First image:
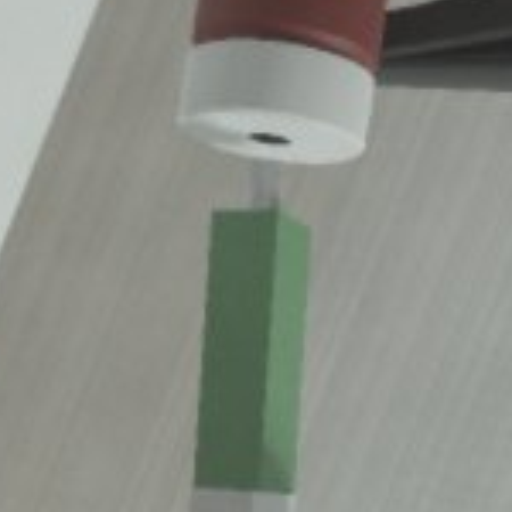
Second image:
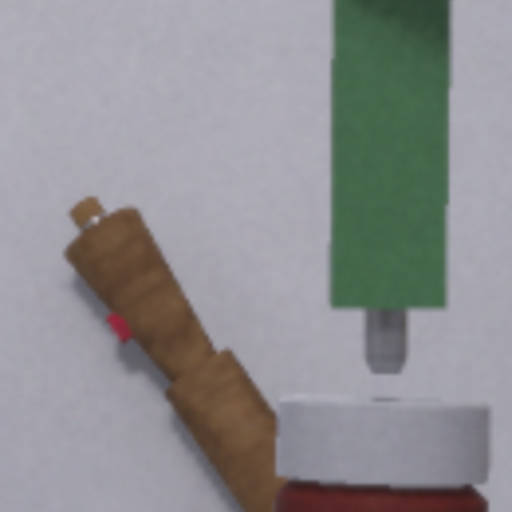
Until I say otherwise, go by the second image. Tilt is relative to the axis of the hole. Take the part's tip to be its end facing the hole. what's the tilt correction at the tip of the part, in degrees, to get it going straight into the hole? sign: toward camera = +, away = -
+5°
